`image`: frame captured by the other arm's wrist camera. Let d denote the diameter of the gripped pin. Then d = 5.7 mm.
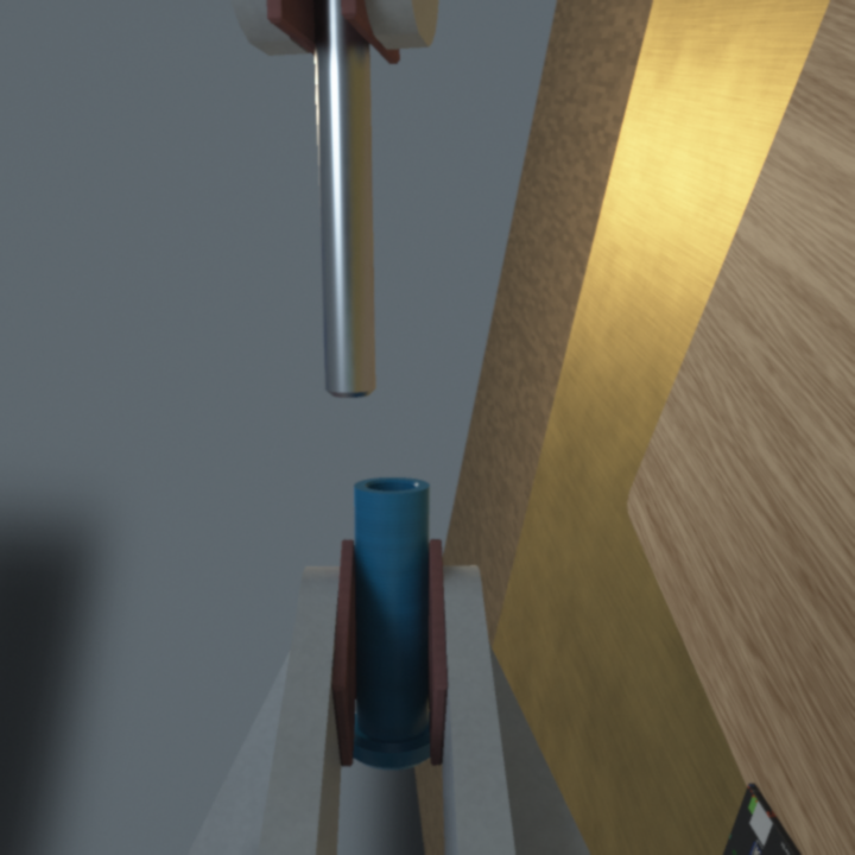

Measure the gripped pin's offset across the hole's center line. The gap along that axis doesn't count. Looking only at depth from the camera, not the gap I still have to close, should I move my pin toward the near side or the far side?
Toward the far side.

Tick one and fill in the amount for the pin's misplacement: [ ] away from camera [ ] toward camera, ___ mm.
Toward camera, 7 mm

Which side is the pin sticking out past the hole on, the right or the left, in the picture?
left

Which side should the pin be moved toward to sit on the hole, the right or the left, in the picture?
right

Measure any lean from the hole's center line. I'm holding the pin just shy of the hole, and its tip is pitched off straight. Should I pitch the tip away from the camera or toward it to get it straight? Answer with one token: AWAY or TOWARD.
TOWARD

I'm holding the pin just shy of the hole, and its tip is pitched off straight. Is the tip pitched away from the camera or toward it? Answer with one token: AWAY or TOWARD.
AWAY
